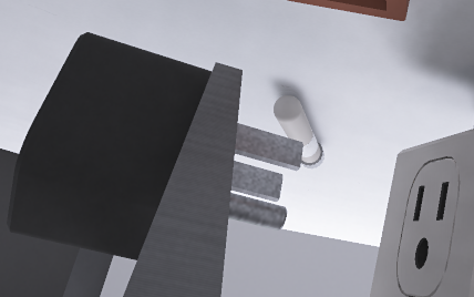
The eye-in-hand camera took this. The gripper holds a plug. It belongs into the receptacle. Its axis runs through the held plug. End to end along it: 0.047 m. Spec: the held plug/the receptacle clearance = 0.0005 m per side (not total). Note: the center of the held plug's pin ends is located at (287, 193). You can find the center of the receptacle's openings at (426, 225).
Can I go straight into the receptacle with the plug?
Not yet. Twist the plug 28° clockwise, as seen from its back end. Then push it straight in.

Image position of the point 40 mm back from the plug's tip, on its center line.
(86, 139)

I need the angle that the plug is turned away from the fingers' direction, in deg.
91°

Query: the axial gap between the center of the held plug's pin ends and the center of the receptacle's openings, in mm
32 mm

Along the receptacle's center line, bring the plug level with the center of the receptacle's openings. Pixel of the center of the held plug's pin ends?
(425, 227)

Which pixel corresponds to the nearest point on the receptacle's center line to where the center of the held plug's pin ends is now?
(288, 192)
